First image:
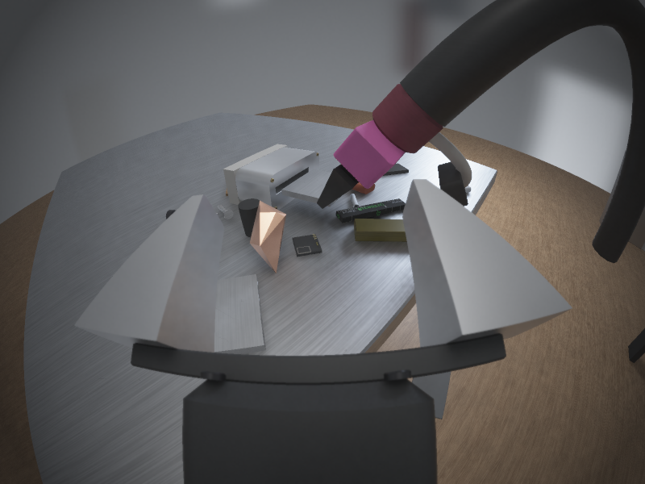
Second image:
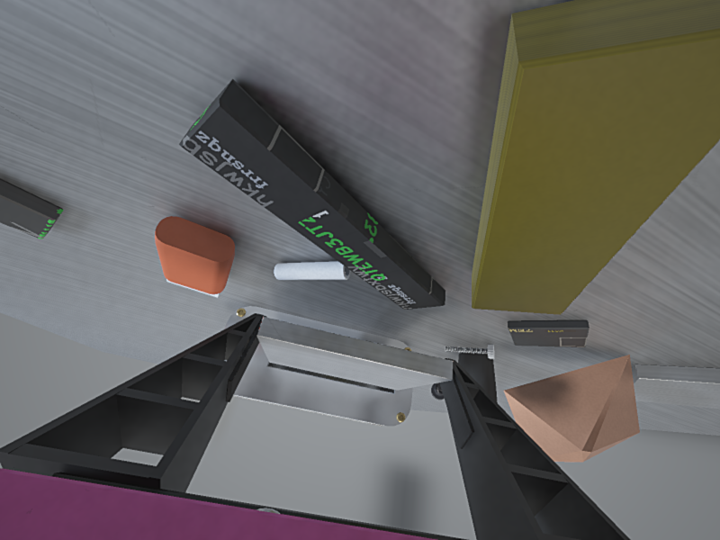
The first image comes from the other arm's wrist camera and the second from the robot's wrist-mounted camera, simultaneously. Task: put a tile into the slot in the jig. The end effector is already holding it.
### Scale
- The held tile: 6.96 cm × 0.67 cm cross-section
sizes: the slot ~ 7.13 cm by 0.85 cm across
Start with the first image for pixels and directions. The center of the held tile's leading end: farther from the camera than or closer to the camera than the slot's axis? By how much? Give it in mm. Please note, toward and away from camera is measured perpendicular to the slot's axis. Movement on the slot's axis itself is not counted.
0 mm
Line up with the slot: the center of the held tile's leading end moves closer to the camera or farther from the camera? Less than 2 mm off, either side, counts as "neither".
neither
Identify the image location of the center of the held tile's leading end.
(298, 180)
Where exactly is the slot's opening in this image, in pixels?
(293, 179)
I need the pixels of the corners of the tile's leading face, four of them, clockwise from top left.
(281, 189), (313, 169), (313, 173), (282, 194)
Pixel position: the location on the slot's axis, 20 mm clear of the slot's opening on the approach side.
(307, 182)
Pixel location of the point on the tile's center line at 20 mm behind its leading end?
(312, 183)
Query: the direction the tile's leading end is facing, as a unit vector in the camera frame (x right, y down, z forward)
[-0.88, -0.28, 0.39]
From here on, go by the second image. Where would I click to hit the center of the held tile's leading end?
(336, 370)
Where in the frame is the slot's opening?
(334, 372)
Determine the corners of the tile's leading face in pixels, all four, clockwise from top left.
(273, 349), (398, 377), (397, 390), (269, 362)
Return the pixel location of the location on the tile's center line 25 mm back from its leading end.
(343, 363)
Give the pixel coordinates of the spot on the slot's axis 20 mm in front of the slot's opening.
(339, 367)
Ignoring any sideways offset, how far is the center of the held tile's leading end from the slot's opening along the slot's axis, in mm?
8 mm
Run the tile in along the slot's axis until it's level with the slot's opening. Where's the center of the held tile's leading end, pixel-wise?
(334, 371)
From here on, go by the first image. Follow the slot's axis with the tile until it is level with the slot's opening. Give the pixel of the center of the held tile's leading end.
(293, 179)
